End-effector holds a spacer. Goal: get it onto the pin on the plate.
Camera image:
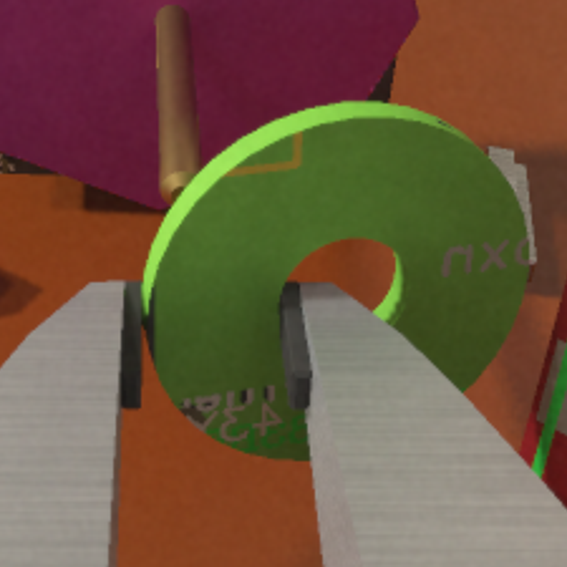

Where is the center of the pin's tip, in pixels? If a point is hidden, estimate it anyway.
(183, 196)
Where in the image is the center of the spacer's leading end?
(332, 277)
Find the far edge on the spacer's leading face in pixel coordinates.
(353, 427)
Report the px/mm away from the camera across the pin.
5.9
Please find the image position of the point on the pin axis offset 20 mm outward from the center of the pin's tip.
(189, 303)
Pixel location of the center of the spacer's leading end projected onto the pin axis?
(187, 271)
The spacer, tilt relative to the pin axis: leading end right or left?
left
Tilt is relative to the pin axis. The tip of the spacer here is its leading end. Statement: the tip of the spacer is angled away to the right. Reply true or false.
false
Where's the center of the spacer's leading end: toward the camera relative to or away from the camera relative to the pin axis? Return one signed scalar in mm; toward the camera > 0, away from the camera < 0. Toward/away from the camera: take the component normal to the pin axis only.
-4
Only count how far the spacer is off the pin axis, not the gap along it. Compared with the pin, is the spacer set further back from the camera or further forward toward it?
Further back
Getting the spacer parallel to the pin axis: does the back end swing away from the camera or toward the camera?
away
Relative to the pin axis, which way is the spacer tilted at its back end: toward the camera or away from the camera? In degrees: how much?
5° toward
